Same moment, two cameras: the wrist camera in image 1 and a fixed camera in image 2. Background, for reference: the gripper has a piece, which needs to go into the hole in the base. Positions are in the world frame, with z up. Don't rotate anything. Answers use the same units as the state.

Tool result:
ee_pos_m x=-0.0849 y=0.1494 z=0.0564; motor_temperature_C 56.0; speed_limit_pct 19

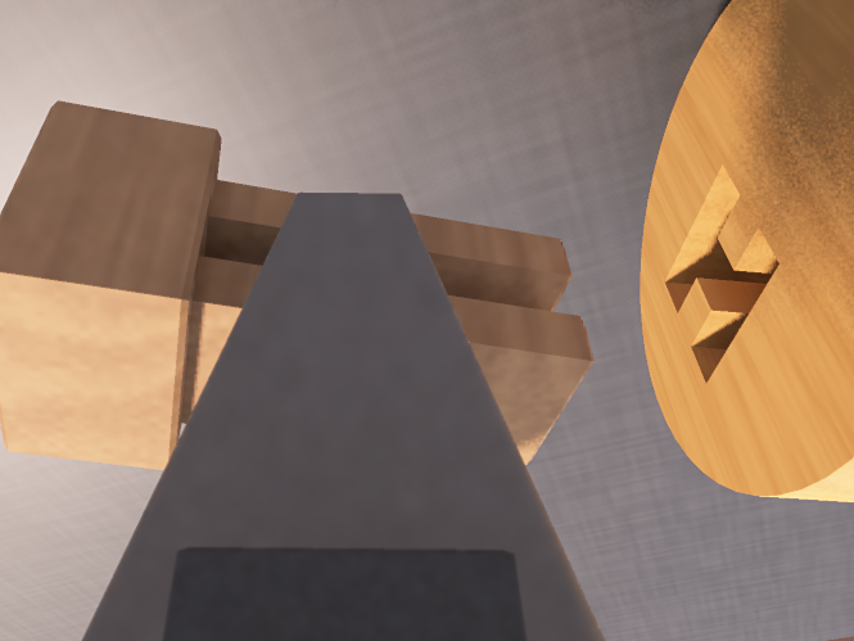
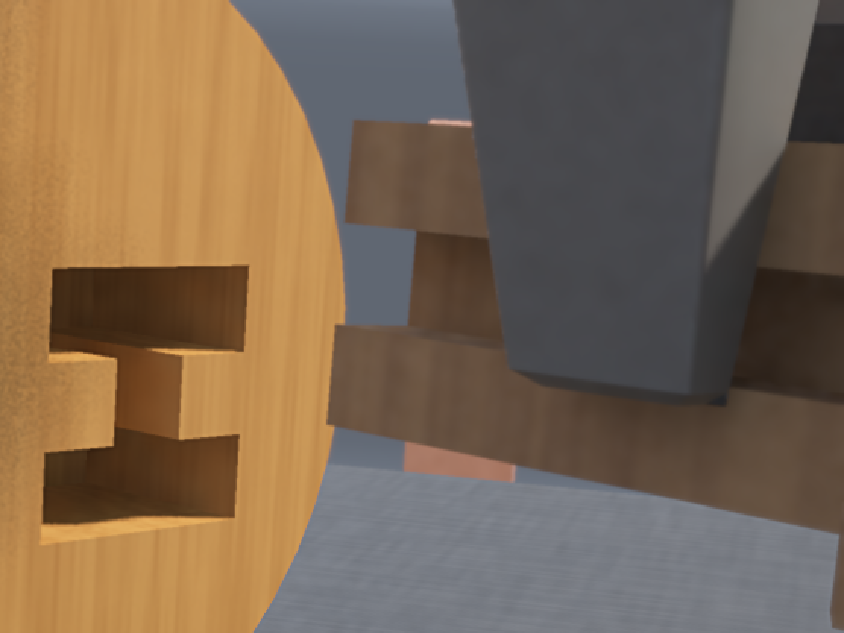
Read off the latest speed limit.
19%

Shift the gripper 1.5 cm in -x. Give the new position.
x=-0.0999 y=0.1494 z=0.0564
